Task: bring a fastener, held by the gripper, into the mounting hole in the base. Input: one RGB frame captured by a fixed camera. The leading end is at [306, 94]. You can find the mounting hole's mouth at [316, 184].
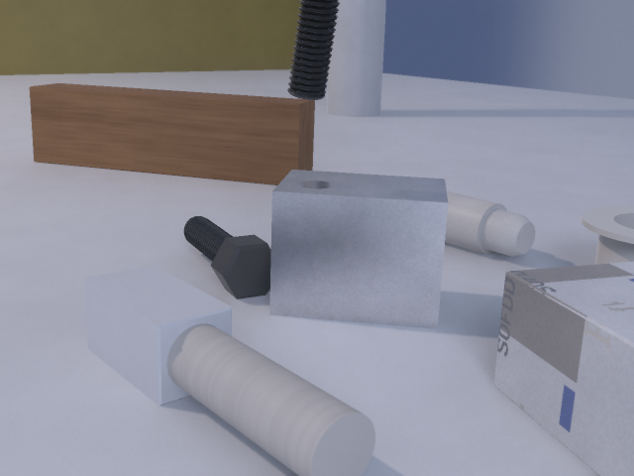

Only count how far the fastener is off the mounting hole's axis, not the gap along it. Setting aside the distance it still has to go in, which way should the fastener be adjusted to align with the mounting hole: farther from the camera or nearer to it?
Farther
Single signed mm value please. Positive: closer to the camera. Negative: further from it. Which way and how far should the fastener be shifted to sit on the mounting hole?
-2
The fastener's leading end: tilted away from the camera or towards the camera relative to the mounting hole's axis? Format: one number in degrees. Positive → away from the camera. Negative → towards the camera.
11.7
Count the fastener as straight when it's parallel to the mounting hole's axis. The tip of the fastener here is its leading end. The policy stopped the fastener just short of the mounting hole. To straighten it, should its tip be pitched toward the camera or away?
Its tip should be pitched toward the camera.
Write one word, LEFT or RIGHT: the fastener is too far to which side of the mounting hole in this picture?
LEFT
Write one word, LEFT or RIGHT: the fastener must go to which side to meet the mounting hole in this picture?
RIGHT
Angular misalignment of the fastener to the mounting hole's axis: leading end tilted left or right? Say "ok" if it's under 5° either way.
left
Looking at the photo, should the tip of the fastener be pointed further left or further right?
It should be pointed further right.
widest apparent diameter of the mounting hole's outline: 38 px
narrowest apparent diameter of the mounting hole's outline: 8 px
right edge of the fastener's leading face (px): [324, 96]
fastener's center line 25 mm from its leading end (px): [318, 12]
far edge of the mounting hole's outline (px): [316, 180]
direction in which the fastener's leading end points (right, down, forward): [-0.15, 0.88, 0.45]
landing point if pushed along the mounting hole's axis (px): [303, 185]
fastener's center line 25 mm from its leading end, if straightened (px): [309, 10]
